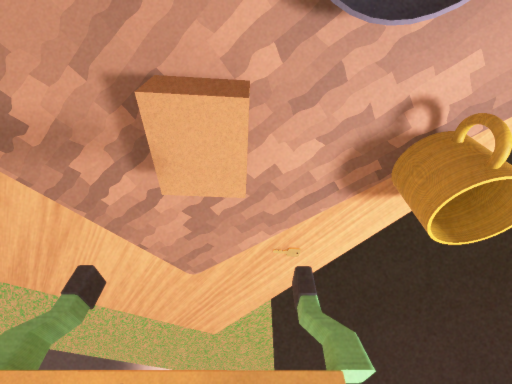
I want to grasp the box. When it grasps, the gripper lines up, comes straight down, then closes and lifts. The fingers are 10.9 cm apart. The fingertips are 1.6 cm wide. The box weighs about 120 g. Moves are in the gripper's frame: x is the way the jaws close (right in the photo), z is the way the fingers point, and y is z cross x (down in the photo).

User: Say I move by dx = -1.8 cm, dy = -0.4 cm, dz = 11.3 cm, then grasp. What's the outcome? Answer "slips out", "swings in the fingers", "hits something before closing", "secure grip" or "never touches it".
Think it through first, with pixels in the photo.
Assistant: Open fingertips: (141, 159) and (259, 160)
Their height above the table: 5.5 cm
Way in: clear.
Between the pads: nothing. They close 0.7 cm short of it.
Answer: never touches it
